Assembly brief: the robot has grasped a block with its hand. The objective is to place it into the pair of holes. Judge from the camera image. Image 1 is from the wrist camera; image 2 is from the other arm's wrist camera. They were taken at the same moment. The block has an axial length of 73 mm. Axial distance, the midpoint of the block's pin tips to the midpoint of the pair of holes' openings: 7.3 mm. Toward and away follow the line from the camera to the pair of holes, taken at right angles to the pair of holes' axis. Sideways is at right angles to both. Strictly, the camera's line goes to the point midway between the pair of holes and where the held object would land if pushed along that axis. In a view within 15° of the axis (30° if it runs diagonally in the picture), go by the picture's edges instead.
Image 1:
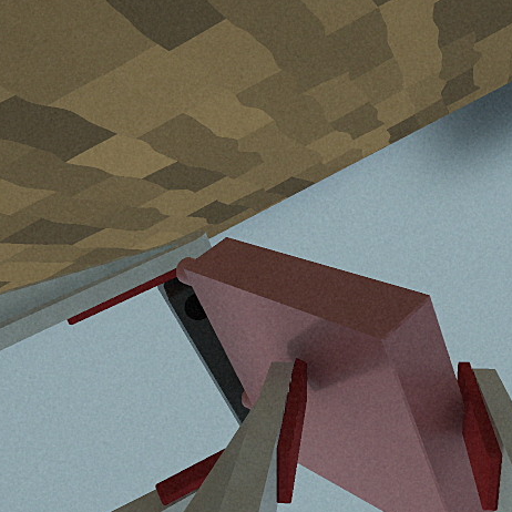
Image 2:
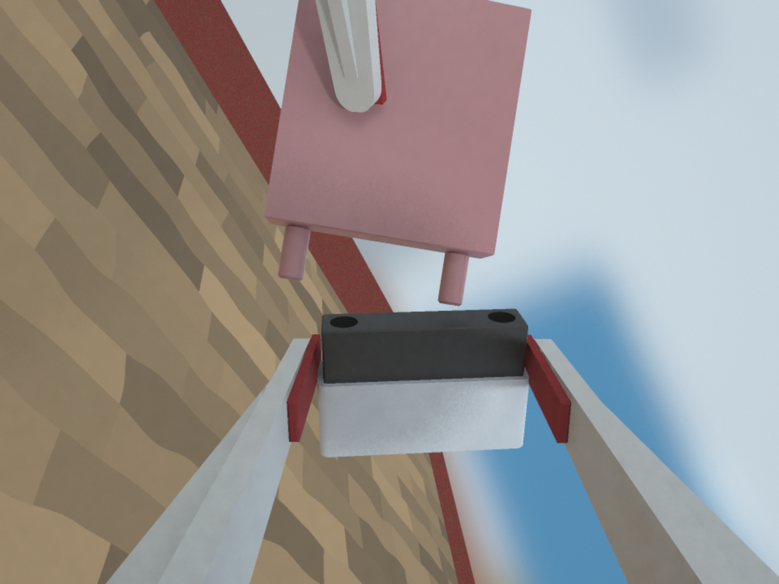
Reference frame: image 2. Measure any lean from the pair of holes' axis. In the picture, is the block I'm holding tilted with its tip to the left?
Yes

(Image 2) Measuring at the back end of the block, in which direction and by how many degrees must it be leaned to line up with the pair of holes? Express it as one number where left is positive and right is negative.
+8°

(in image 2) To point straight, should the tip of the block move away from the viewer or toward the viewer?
away

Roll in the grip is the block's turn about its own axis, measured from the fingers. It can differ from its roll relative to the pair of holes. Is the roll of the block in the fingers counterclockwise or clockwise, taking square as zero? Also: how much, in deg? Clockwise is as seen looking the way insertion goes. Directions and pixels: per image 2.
27° counterclockwise

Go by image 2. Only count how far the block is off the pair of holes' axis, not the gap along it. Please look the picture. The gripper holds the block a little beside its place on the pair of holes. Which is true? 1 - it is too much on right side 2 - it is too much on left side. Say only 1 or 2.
2

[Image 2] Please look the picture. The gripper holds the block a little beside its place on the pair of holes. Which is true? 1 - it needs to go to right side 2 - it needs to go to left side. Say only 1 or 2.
1
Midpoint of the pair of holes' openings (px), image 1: (235, 370)
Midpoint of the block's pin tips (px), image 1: (219, 336)
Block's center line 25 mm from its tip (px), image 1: (283, 363)
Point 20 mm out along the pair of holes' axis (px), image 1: (250, 400)
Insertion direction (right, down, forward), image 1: [-0.29, -0.29, 0.91]
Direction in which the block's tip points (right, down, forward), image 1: [-0.66, -0.23, 0.71]
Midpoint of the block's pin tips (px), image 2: (370, 292)
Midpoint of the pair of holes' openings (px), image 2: (423, 319)
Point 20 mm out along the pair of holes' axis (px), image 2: (425, 242)
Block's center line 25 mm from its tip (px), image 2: (386, 191)
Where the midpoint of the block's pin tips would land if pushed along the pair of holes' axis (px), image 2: (370, 319)
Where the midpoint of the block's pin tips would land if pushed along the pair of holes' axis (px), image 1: (215, 326)

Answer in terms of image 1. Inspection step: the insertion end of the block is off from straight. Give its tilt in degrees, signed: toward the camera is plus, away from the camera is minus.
10°

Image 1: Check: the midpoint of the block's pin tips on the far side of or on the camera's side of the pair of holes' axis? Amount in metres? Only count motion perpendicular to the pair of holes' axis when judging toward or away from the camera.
0.0130 m to the camera's side

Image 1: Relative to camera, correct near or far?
Far
